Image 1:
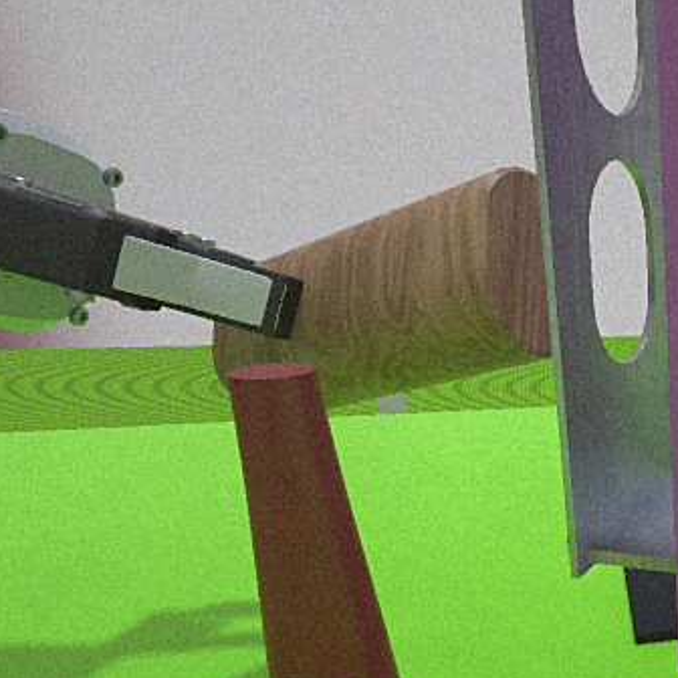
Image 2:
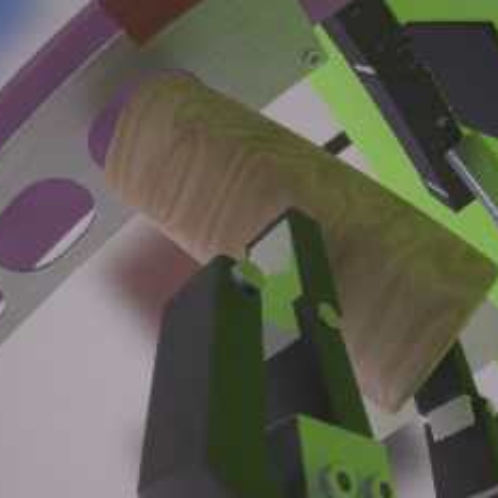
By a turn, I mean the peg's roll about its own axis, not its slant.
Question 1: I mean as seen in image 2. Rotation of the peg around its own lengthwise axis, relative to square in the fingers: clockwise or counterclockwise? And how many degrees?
Counterclockwise, 16°
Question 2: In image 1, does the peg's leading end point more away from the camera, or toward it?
Toward
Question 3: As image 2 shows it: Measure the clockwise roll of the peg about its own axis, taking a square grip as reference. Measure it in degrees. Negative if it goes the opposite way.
-16
